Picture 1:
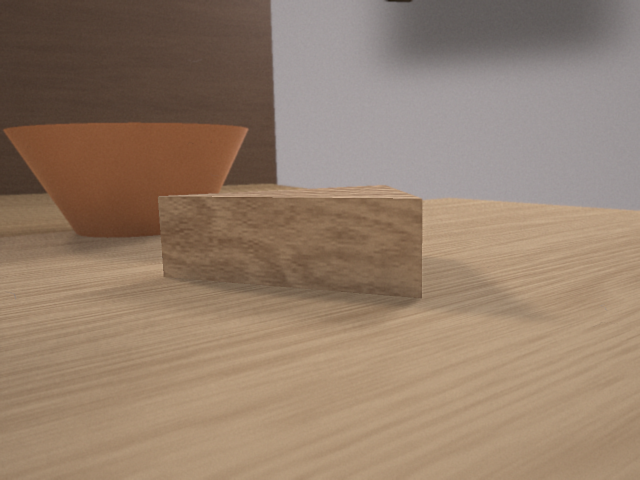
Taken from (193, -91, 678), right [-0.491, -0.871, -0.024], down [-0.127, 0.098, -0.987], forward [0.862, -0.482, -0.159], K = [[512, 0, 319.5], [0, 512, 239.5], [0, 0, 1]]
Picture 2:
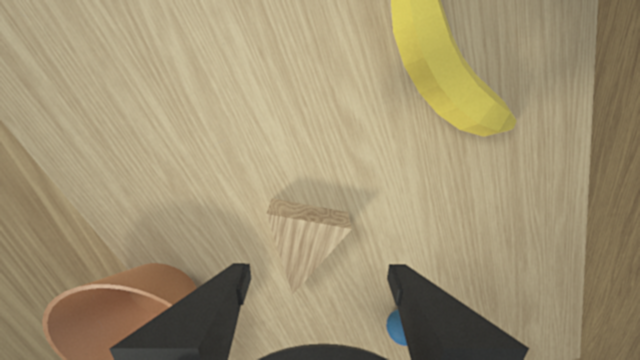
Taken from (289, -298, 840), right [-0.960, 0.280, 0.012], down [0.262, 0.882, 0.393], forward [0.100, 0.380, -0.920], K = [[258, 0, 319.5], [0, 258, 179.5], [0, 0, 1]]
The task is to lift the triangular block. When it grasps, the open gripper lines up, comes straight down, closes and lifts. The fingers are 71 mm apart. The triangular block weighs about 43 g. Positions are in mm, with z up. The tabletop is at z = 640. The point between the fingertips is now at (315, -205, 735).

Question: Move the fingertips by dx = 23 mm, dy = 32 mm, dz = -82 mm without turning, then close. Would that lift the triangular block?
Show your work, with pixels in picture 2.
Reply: Open fingertips: (262, 236) and (343, 237)
Their height above the table: 13 mm
Way in: clear.
The fingers overlap it by 14 mm from their tips.
Width at the pads: 51 mm
Once gripped, the pads press on it about 25° from head-on.
Weight: about 43 g
Center of mass: (304, 238), 4 mm horizontally from the middle of where it's gripped
The pads can hold that.
Answer: Yes.
